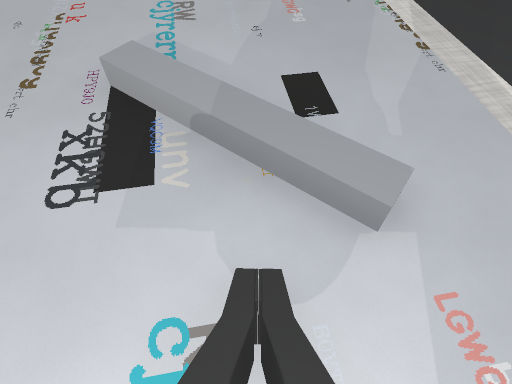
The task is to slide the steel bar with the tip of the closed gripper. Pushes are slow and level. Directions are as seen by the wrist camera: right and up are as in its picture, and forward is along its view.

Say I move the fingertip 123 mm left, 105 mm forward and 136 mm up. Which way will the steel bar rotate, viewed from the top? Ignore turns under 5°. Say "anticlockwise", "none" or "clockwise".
none

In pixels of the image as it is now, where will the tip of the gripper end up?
(78, 45)
